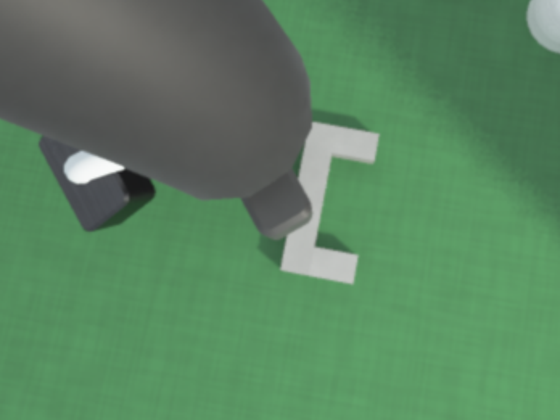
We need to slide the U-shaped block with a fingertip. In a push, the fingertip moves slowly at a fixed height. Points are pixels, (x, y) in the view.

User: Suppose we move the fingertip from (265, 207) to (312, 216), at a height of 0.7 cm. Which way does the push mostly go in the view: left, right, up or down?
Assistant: right

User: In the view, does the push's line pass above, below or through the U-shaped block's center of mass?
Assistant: Below it

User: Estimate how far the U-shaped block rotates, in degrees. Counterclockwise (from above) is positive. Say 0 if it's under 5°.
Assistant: 19
